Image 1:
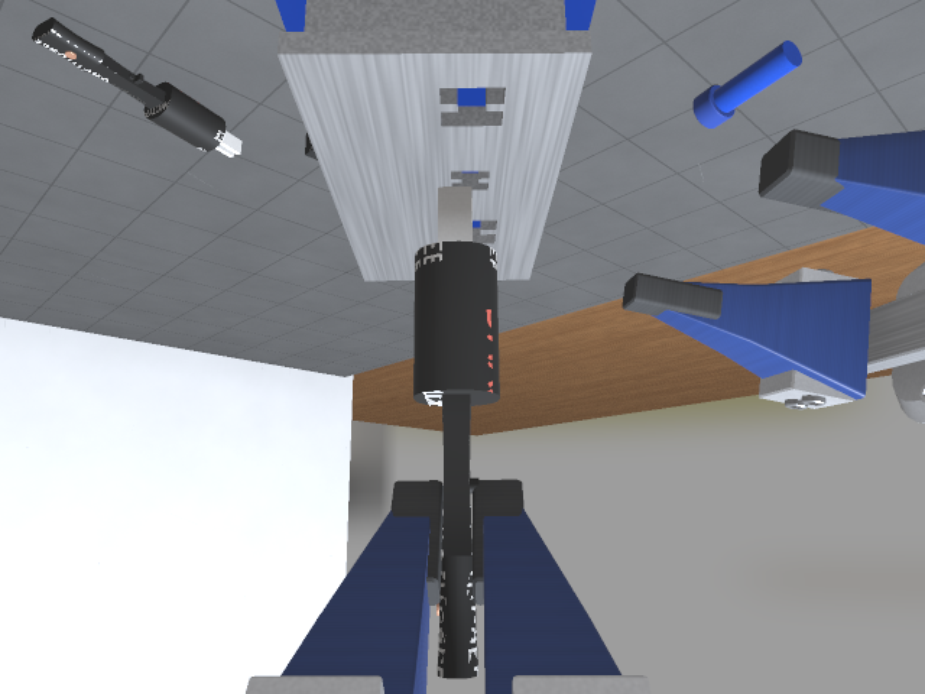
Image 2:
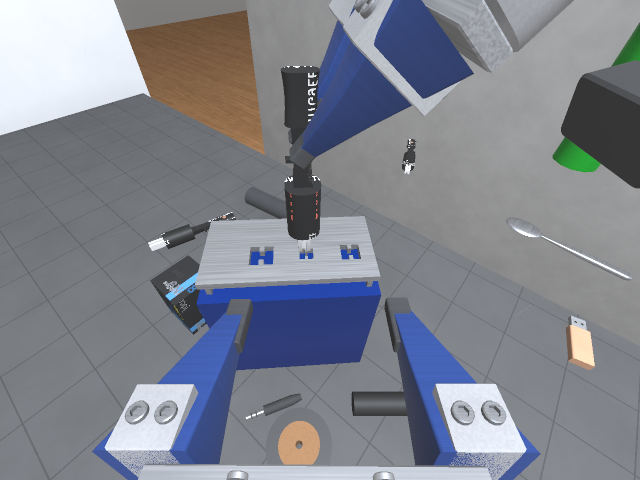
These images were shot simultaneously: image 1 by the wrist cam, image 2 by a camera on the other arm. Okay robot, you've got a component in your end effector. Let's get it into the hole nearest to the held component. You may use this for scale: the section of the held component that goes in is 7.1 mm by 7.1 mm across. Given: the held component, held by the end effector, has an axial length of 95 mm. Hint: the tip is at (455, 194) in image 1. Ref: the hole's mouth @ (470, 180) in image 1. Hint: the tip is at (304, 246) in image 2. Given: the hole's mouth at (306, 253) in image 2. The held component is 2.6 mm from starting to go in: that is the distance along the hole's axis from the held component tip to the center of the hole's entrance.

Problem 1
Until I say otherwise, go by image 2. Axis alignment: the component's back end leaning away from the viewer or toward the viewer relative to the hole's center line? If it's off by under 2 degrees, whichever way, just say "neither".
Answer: neither
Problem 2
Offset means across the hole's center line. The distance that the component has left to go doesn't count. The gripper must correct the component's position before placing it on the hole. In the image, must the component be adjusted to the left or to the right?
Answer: To the right
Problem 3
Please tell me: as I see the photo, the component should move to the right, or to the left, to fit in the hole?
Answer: To the right
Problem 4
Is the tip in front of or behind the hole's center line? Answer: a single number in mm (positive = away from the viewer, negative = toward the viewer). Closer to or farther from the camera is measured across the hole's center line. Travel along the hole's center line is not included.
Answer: 3
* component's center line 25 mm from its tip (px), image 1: (456, 303)
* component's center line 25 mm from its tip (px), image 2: (303, 215)
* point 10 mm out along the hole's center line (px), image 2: (306, 242)
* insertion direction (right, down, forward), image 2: [-0.02, 0.68, 0.73]
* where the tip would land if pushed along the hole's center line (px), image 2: (304, 249)
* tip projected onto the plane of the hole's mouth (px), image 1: (455, 183)
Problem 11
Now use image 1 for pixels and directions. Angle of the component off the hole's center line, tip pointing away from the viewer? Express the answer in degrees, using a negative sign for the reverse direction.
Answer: 0
